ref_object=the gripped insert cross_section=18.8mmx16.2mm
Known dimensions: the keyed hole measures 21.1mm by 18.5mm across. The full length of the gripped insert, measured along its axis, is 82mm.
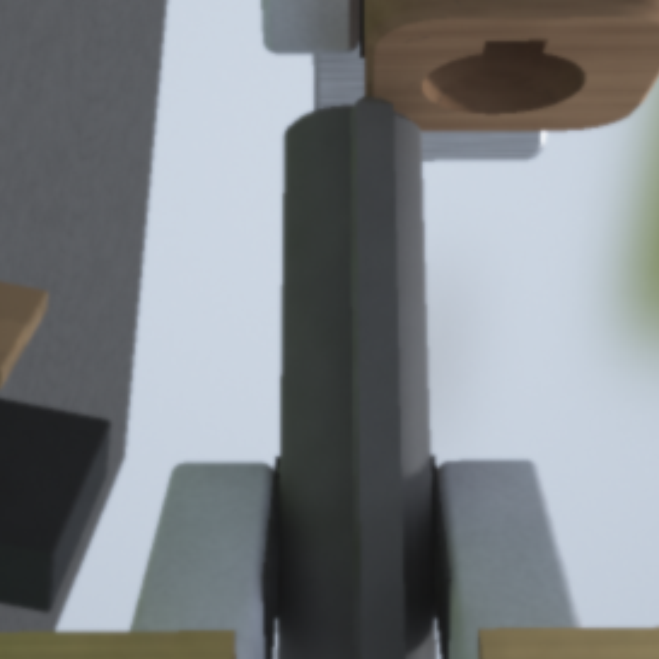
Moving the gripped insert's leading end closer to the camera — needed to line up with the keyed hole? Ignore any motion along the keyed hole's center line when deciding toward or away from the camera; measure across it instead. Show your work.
Leading end at [352, 127], keyed hole at [503, 84]
Gap along the axis ≈ 2.7 mm
Pushed straight in, it lands at [352, 105]
Its miss has a component of 16.0 px farther from the camera
Scale that way ≈ 3.25 px/mm
Offset = 16.0 / 3.25 = 4.9 mm
Answer: yes

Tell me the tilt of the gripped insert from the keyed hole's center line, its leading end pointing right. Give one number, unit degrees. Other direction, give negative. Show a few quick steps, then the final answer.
Leading end at [352, 127]
50 mm back along its center line: [356, 577]
If it were straight, that would be at [356, 577]
The difference has a component of 0.0 px left
At about 9.6 px/mm, that's 0.0 / 9.6 = 0.0 mm
Its tail end leans asin(0.0 / 50) = 0° that way
Answer: 0

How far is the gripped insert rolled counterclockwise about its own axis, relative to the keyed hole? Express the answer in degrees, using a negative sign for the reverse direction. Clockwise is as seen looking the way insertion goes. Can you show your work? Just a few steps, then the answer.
Across its leading end, its midline runs from [295, 122] to [409, 131]
Matched to the keyed hole, that would run from [294, 127] to [411, 126]
So it's rolled about 13° clockwise
Answer: -13

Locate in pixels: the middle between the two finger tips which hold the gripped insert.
[355, 499]

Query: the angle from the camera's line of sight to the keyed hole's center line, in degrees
67

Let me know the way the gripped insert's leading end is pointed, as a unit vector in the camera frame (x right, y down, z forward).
[-0.01, -0.94, 0.33]

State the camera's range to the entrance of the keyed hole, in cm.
13.5 cm

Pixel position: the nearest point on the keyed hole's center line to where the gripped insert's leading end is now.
[504, 106]
